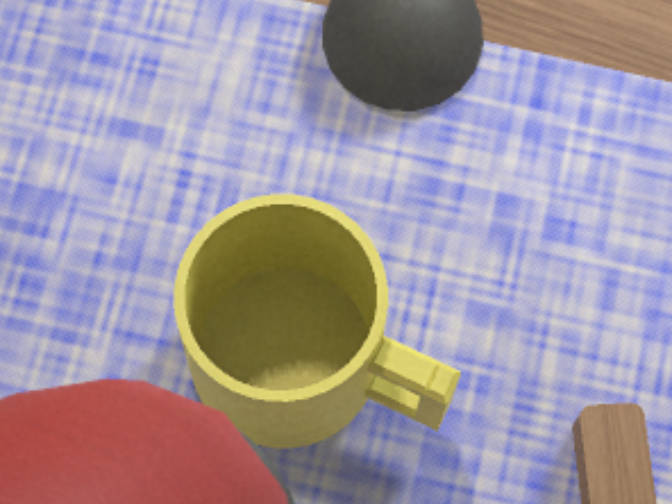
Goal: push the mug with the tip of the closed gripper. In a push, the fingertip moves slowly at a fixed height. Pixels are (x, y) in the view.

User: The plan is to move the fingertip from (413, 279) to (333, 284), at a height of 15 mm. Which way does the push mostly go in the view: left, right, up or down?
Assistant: left

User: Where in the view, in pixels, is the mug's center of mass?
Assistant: (299, 337)

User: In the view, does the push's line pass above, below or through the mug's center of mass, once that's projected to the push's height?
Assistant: Above it

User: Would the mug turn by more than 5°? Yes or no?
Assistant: Yes
